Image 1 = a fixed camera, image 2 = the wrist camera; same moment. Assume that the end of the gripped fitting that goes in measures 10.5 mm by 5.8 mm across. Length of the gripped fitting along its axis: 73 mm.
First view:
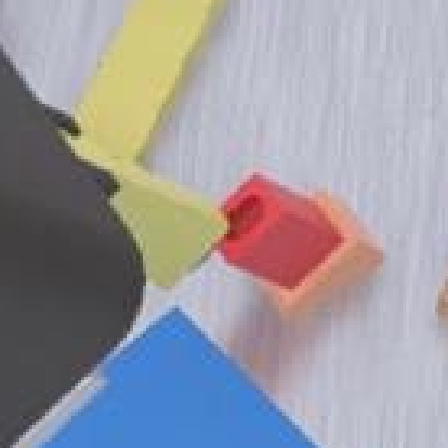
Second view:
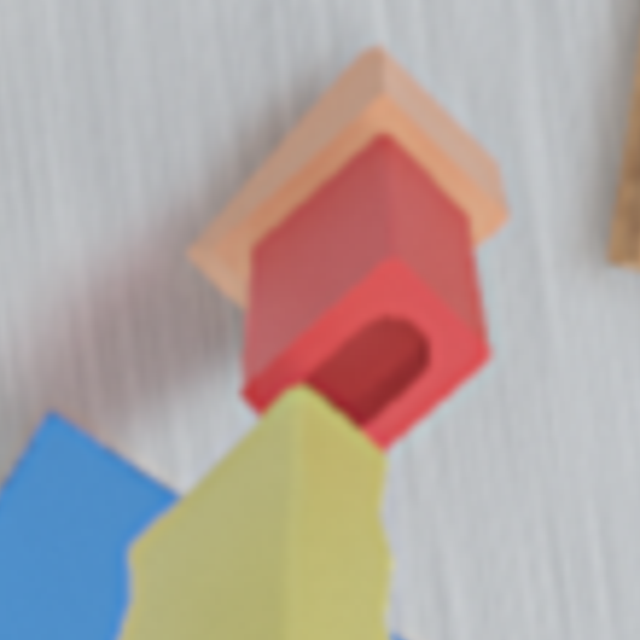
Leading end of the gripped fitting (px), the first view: (199,249)
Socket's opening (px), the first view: (242,218)
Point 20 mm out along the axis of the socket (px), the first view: (198,197)
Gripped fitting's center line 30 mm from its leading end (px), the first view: (128,219)
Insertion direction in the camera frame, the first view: [0.38, 0.39, 0.84]
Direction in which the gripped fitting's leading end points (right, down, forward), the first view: [0.38, 0.39, 0.84]
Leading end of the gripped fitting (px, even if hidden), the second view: (260,474)
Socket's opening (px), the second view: (366,375)
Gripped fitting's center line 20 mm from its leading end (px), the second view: (253,606)
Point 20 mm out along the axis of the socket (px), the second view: (370,495)
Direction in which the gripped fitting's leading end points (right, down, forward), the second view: [-0.06, -0.29, 0.95]
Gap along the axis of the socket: 2.6 mm
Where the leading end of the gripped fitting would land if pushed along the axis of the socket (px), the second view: (261,459)
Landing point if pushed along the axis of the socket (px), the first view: (204,251)
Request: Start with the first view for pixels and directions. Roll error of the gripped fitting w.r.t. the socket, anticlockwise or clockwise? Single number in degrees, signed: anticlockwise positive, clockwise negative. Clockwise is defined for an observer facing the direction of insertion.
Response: +3
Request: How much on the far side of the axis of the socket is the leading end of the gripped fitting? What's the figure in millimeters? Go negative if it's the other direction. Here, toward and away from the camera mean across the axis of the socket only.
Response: +4.9
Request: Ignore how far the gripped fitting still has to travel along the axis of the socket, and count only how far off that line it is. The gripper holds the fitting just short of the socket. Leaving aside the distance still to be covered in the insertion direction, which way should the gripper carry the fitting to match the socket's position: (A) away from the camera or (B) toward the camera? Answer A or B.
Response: B
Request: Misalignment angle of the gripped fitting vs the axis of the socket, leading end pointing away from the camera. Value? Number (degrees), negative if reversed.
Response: 0
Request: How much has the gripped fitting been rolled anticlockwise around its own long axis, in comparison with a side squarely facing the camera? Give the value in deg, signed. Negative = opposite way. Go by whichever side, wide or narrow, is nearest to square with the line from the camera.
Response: -24
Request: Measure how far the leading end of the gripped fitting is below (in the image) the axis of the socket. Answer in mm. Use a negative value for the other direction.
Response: +8.8
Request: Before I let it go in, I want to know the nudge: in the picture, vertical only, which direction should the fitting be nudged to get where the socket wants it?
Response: Up
